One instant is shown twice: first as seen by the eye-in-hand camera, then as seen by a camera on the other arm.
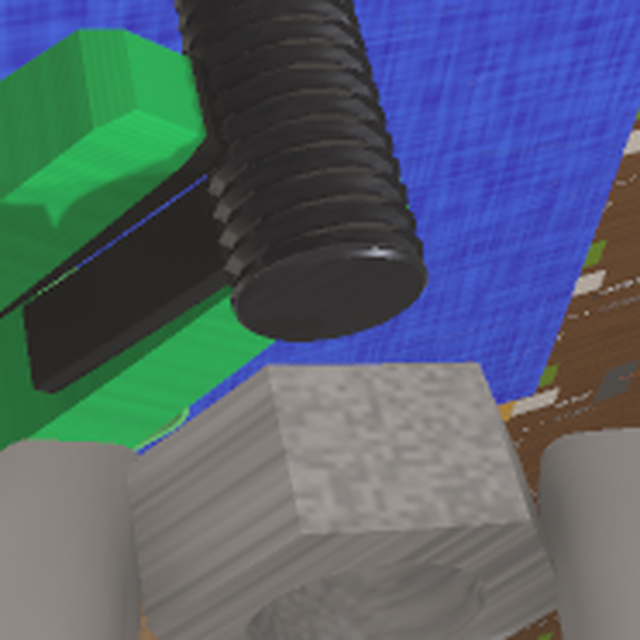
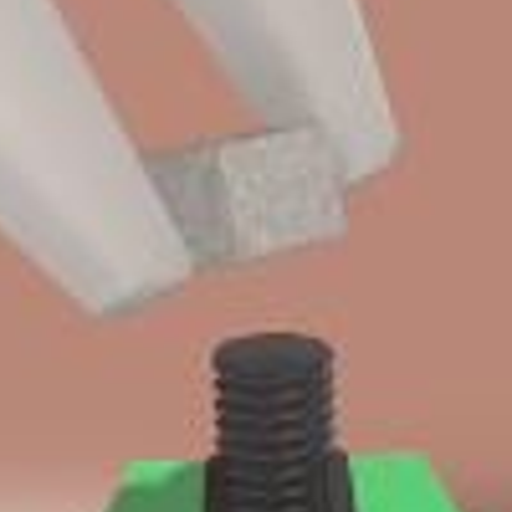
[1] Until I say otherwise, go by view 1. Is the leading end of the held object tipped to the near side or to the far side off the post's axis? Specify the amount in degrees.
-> Far side, 11.6°

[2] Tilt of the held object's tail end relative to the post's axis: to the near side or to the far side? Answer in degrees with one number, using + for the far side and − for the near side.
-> -11.6

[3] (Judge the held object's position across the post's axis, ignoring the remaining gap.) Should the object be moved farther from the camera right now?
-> Yes

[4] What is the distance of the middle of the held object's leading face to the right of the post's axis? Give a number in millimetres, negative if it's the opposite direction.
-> -2
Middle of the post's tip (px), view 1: (333, 301)
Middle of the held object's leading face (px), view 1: (328, 460)
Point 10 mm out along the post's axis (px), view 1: (381, 486)
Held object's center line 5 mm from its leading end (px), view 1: (350, 552)
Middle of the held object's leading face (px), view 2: (243, 248)
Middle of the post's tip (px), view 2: (272, 349)
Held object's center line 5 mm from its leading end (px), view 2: (231, 185)
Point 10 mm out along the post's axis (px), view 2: (268, 226)
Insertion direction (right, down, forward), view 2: [0.05, 0.97, 0.23]
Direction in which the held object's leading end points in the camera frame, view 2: [0.20, 0.97, 0.10]
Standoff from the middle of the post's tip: 8 mm
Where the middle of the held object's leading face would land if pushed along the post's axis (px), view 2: (247, 353)
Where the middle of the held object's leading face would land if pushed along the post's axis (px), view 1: (291, 302)

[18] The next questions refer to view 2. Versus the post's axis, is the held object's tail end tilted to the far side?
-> Yes

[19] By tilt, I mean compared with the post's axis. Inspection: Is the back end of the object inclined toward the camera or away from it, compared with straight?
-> The back end is inclined 7.2° away from the camera.
